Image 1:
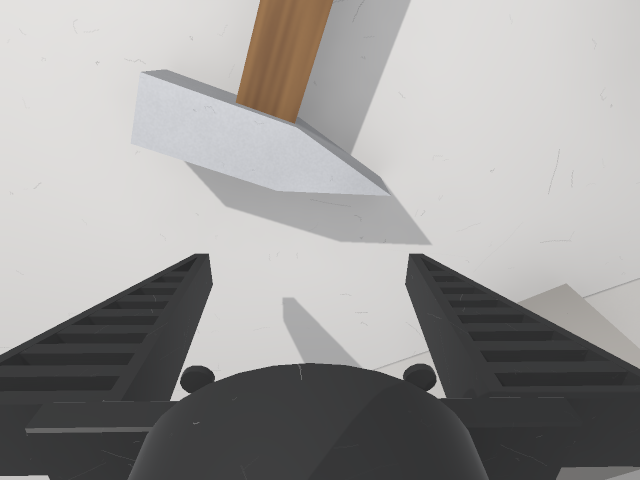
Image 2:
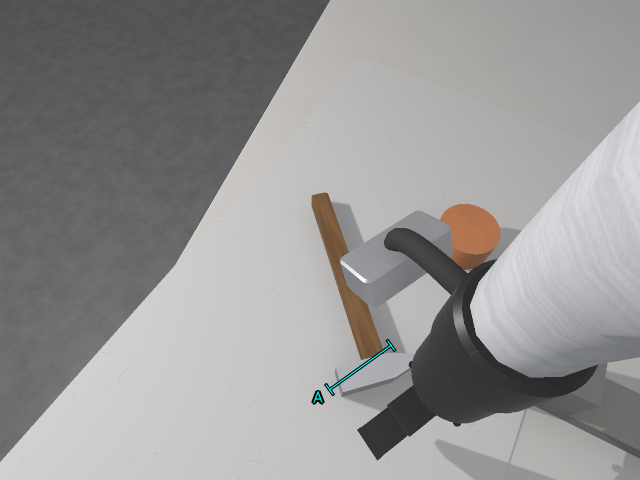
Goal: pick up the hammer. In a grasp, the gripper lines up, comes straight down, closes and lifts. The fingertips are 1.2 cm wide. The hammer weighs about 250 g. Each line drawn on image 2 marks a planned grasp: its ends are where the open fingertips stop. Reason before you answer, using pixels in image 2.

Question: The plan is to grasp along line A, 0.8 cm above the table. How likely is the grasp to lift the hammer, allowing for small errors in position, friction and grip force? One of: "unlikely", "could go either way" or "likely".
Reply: Open fingertips: [329, 389] and [391, 345]
Way in: clear.
The fingers overlap it by 1.3 cm from their tips.
Width at the pads: 5.1 cm
Once gripped, the pads press on it about 20° from head-on.
Weight: about 250 g
Center of mass: [370, 357], 0.9 cm horizontally from the middle of where it's gripped
The pads can hold that.
Answer: likely
